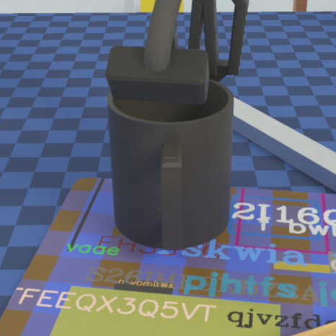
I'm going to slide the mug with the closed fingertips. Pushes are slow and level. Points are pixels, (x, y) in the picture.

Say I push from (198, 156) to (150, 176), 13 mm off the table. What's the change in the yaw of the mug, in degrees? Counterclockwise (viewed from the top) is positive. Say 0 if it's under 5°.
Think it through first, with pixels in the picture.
In the picture, it goes mostly left.
The center of mass is at (171, 172). Projected to the push's height, it's at (171, 204).
The push's line passes above the center of mass.
Pushing left, above the center of mass, turns it counterclockwise.
Answer: 18
